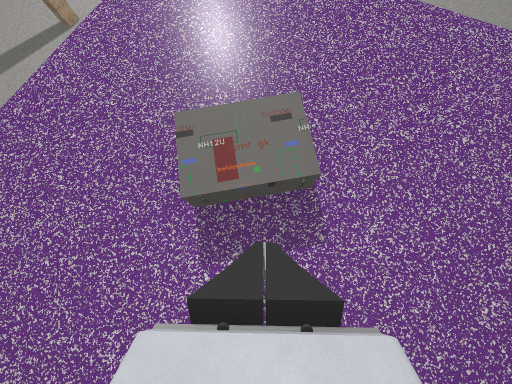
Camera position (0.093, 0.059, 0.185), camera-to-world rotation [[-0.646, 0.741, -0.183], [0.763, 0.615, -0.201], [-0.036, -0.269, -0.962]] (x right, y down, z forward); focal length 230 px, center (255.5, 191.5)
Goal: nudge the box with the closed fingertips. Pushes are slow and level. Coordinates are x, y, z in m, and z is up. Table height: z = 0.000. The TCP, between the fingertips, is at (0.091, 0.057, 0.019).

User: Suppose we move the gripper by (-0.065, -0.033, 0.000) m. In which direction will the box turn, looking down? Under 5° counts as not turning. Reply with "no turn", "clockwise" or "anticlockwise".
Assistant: anticlockwise

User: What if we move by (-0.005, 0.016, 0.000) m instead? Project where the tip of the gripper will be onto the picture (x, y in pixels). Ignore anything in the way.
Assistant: (286, 262)

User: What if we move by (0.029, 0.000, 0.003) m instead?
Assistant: (236, 286)
